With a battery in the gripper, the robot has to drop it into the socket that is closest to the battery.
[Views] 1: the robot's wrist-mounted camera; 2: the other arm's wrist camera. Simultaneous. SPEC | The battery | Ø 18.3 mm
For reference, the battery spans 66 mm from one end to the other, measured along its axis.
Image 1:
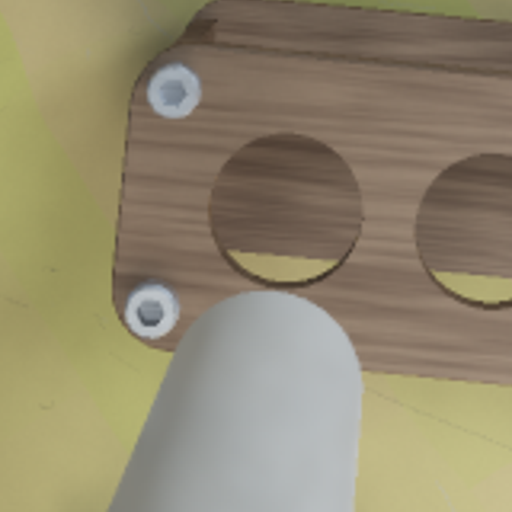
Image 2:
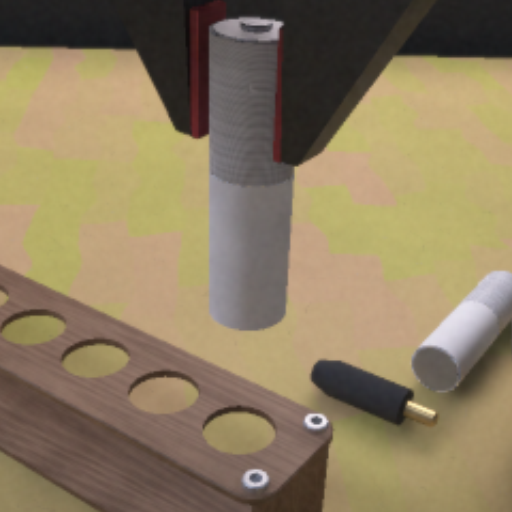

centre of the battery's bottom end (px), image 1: [265, 387]
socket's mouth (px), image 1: [285, 211]
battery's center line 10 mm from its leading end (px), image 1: [250, 447]
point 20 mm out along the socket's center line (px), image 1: [265, 279]
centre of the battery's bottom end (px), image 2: [247, 310]
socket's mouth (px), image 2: [239, 429]
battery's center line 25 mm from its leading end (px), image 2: [250, 215]
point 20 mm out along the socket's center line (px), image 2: [241, 365]
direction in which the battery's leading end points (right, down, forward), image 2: [-0.06, 0.84, 0.54]
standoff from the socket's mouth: 32 mm
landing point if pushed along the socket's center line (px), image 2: [244, 416]
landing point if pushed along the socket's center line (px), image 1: [298, 252]

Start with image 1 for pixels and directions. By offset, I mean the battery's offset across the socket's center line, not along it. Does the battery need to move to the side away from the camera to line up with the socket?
No

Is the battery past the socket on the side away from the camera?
Yes

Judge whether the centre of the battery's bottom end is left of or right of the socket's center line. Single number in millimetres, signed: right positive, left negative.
3

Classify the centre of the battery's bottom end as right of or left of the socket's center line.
right

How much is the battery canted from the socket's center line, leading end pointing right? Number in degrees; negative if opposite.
0
